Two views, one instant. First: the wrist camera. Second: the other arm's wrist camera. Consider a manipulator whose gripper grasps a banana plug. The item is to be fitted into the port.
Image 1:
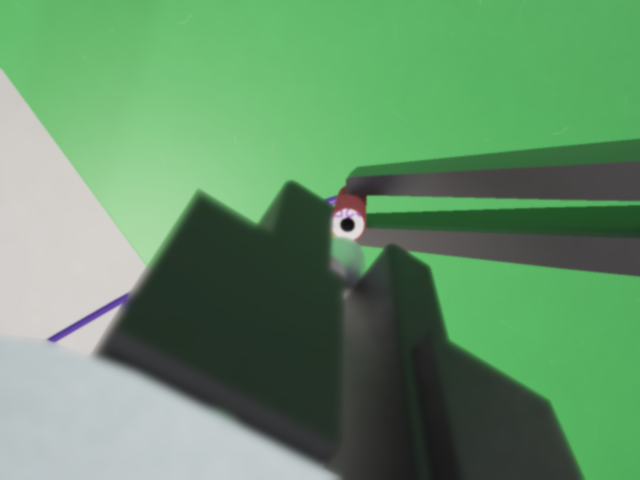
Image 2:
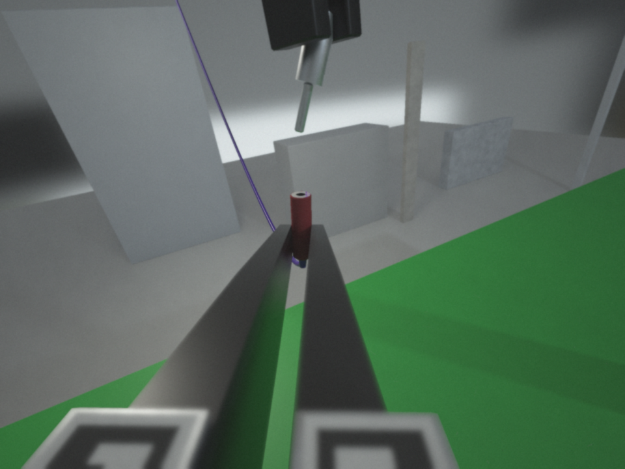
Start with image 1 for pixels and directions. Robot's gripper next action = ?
Tilt the banana plug's back end 5° right and 13° farther from the camera, pivoting on its tip. Shift the banana plug 1 mm left. Then slide it straight in.
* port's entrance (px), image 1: (347, 224)
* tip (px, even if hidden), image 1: (348, 255)
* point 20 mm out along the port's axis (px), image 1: (344, 246)
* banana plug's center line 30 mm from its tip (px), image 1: (332, 268)
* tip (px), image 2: (298, 132)
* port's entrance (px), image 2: (300, 194)
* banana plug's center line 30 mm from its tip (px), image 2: (316, 46)
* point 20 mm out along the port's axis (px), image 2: (299, 149)
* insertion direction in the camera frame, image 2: [0.01, 0.89, 0.46]
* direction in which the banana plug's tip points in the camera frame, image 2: [-0.23, 0.88, 0.41]
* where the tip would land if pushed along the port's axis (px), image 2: (300, 195)
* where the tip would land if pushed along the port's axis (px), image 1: (352, 224)
